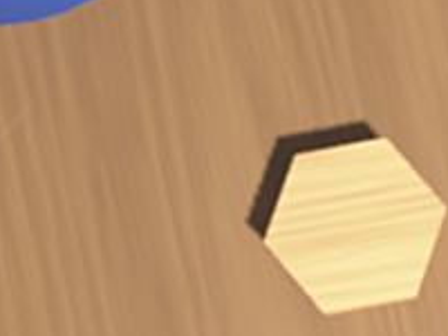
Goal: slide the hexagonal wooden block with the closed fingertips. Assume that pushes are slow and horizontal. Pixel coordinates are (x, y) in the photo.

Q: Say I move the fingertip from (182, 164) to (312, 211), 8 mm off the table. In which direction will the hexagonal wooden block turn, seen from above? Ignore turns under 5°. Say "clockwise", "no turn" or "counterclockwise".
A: no turn
